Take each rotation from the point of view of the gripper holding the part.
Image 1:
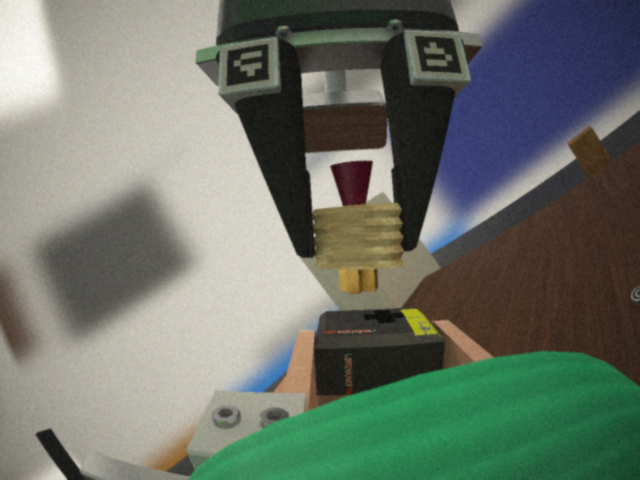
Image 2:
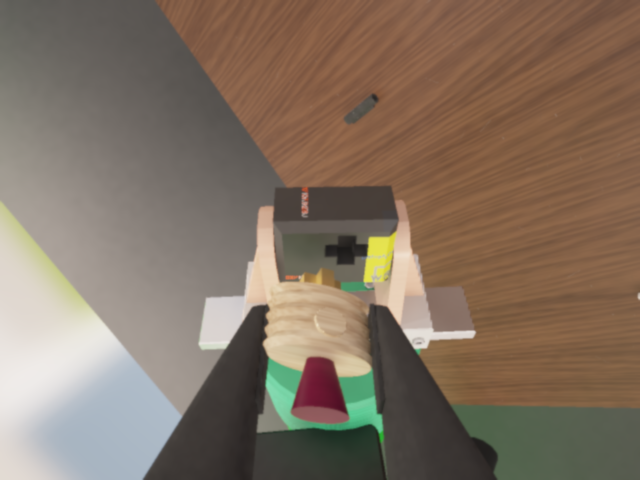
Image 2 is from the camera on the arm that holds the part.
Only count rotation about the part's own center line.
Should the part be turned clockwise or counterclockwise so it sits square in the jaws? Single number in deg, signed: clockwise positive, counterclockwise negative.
-22
